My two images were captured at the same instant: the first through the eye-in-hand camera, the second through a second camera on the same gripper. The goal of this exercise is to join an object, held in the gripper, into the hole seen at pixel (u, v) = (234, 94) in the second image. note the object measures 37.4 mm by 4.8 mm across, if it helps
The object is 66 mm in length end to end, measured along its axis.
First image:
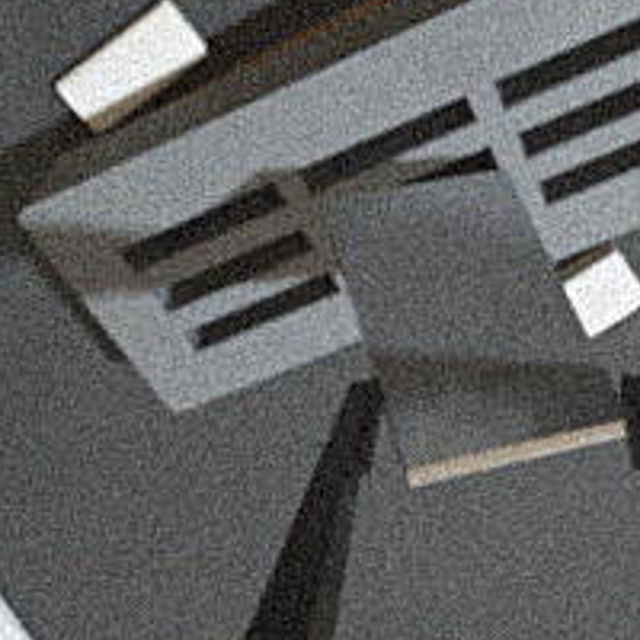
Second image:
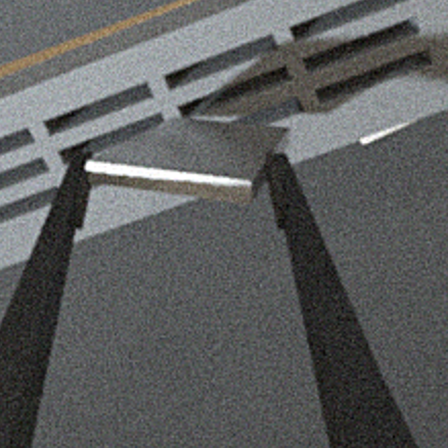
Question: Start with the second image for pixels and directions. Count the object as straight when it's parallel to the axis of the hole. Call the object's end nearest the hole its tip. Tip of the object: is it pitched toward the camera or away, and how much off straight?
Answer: Away, 17°
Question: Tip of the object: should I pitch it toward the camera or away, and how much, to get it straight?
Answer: Toward, 17°
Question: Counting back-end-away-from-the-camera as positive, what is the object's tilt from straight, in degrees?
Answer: -17 degrees
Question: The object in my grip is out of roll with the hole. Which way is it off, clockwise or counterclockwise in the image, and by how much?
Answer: Clockwise, by 23°.
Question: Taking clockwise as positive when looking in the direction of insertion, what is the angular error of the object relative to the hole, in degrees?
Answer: 23°
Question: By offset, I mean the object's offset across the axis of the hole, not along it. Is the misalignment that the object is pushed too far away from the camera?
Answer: Yes
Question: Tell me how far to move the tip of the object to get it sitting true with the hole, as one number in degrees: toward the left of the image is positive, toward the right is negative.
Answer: 13°
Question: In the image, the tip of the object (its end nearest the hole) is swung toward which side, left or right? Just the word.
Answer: right
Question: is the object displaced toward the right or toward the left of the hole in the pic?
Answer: toward the left
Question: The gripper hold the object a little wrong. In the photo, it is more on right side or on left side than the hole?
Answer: Left side
